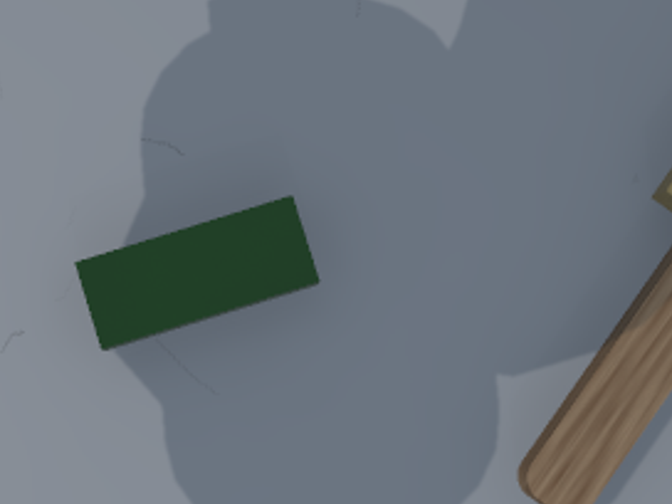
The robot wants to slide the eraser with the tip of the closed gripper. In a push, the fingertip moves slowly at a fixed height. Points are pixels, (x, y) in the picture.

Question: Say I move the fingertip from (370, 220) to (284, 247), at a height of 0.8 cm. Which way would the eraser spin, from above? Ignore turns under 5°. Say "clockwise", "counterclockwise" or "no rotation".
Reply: no rotation
